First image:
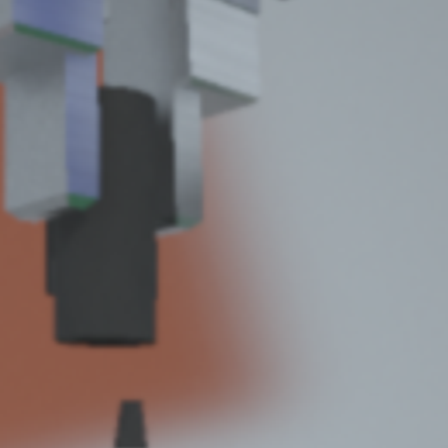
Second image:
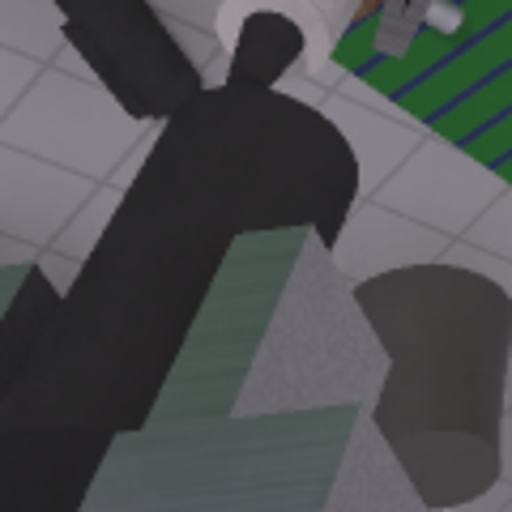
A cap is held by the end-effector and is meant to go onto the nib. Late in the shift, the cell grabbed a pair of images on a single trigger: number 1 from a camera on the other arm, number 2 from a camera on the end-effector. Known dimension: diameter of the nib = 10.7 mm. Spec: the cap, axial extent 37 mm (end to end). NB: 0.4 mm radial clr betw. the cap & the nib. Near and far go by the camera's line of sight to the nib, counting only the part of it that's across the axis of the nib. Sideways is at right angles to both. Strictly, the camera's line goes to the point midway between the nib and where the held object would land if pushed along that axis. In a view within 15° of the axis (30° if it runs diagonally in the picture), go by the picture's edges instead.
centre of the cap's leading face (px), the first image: [105, 343]
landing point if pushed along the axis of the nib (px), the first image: [104, 398]
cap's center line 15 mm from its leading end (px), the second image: [202, 280]
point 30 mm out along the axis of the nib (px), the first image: [132, 200]
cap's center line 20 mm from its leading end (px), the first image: [106, 210]
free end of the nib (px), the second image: [245, 86]
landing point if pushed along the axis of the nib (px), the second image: [294, 98]
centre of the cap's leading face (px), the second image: [264, 158]
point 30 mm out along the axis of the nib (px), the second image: [112, 329]

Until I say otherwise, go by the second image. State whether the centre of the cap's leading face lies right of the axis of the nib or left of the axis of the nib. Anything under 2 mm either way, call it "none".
right

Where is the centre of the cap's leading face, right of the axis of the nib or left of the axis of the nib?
right
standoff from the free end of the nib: 8.2 mm
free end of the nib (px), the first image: [131, 399]

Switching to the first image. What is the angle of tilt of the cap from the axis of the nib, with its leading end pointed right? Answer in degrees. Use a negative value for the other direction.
0
